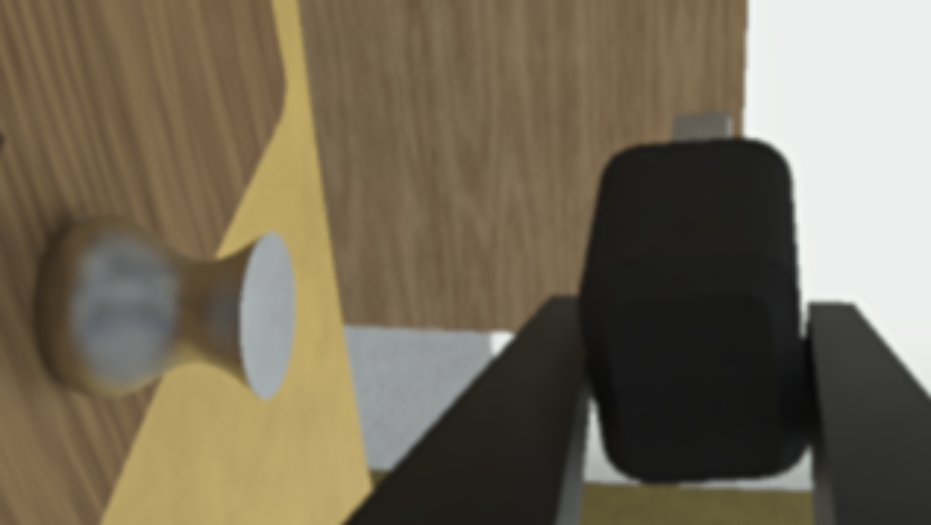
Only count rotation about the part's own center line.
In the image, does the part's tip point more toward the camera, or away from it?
away

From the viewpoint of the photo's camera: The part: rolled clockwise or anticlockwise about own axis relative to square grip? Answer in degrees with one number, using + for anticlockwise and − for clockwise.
6.6
